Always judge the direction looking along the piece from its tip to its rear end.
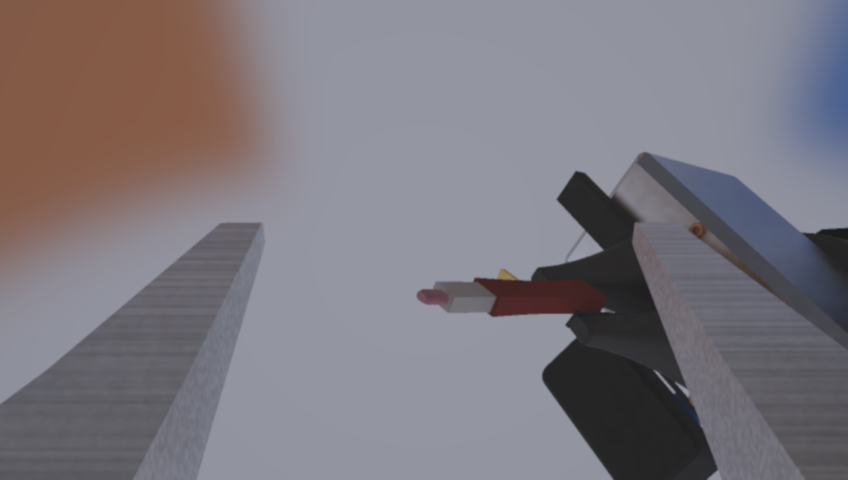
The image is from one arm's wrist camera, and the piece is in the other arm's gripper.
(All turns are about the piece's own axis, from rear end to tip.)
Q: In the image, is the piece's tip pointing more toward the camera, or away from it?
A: toward

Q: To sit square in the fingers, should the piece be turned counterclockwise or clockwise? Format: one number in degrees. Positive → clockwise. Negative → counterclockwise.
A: 12
